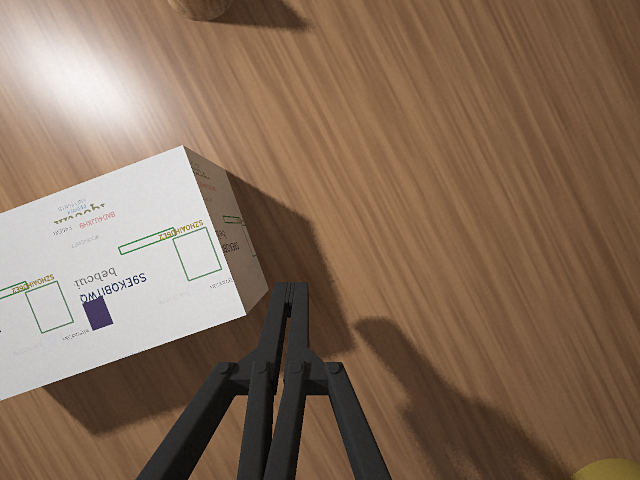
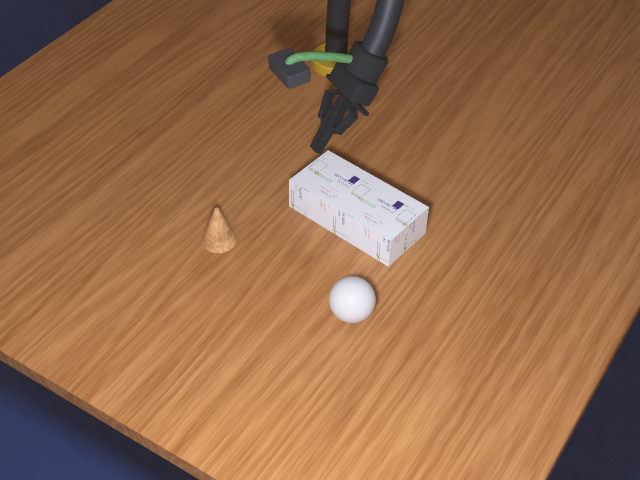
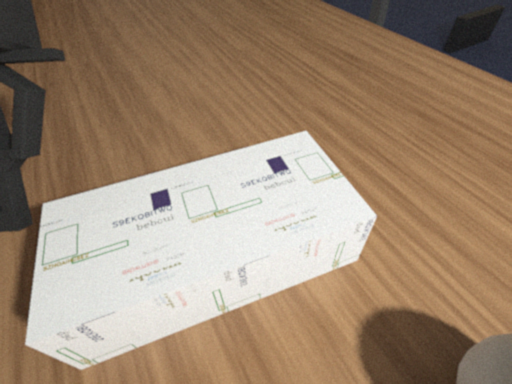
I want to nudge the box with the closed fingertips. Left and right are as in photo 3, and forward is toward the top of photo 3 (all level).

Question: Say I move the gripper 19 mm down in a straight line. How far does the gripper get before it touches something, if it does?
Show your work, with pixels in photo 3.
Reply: Path of the gripper's tip: (13, 228) to (29, 242)
Height above the table: 44 mm to 26 mm
Nothing is in the way.
Answer: All the way
